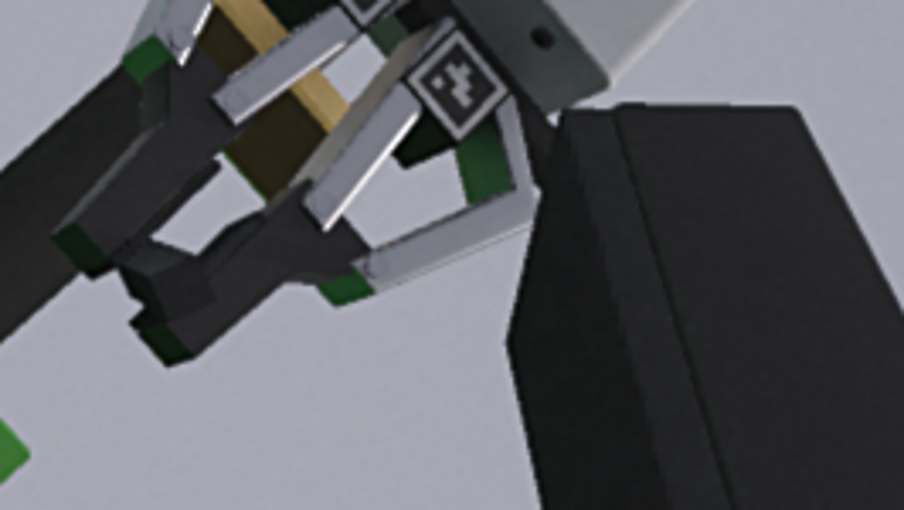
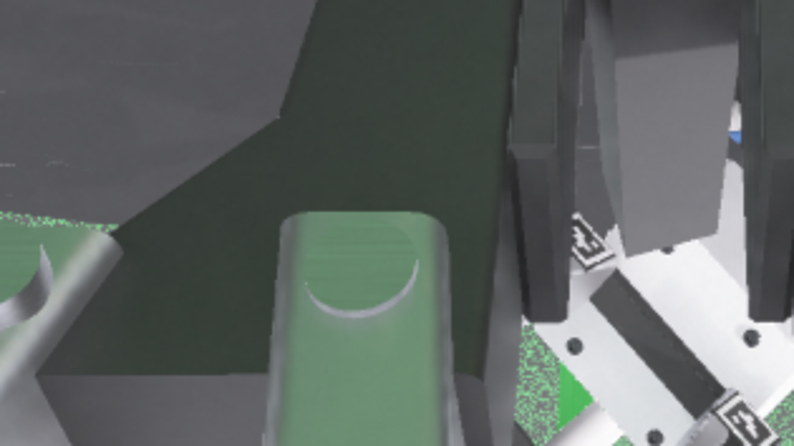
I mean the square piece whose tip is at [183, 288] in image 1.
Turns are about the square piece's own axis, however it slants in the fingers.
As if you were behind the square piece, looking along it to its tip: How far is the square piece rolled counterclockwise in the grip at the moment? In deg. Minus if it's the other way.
16
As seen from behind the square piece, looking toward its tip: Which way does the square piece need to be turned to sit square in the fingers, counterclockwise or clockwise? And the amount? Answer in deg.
Clockwise, 16°
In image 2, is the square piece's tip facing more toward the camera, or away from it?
Away
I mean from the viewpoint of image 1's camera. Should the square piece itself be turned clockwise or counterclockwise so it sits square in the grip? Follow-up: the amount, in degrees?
Counterclockwise, 16°
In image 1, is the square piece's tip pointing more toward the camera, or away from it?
Toward
